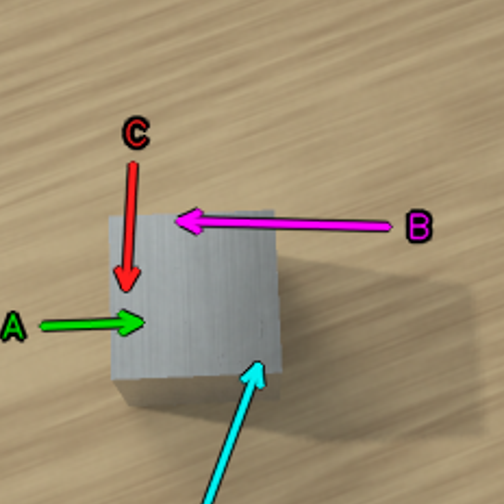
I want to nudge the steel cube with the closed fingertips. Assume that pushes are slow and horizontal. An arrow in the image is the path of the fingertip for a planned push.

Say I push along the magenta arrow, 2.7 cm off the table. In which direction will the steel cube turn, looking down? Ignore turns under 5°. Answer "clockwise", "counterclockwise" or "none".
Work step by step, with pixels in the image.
The push goes from (387, 226) to (180, 221).
In the image, it goes mostly left.
The center of mass is at (198, 312). Projected to the push's height, it's at (195, 299).
The push's line passes above the center of mass.
Pushing left, above the center of mass, turns it counterclockwise.
Answer: counterclockwise
